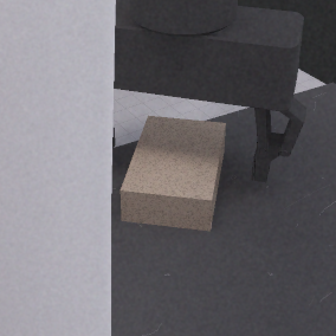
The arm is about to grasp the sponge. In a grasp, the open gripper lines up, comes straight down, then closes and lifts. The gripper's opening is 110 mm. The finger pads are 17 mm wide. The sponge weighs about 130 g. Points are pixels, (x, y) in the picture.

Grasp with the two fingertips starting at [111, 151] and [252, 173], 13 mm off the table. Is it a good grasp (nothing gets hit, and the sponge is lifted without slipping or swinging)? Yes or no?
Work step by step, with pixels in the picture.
Way in: clear.
The fingers overlap it by 14 mm from their tips.
Width at the pads: 63 mm
Once gripped, the pads press on it about 5° from head-on.
Weight: about 130 g
Center of mass: [176, 168], 10 mm horizontally from the middle of where it's gripped
The pads can hold that.
Answer: Yes
